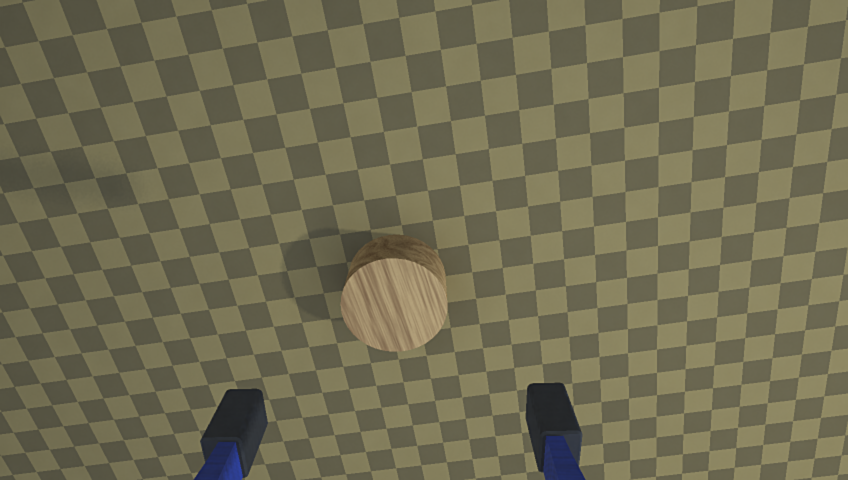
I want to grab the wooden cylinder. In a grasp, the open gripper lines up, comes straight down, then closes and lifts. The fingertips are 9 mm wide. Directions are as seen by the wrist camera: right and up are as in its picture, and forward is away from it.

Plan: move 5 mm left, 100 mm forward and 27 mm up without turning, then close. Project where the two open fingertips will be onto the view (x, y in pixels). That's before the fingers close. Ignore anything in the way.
(320, 272) and (469, 268)

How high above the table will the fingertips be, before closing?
12 mm

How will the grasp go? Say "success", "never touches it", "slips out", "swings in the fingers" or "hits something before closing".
success
